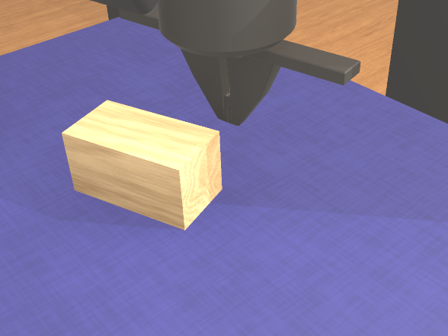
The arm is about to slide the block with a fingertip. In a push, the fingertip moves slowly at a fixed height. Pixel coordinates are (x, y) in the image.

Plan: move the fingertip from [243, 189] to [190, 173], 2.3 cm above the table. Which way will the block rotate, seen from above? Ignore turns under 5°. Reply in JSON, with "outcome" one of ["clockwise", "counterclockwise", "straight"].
{"outcome": "straight"}
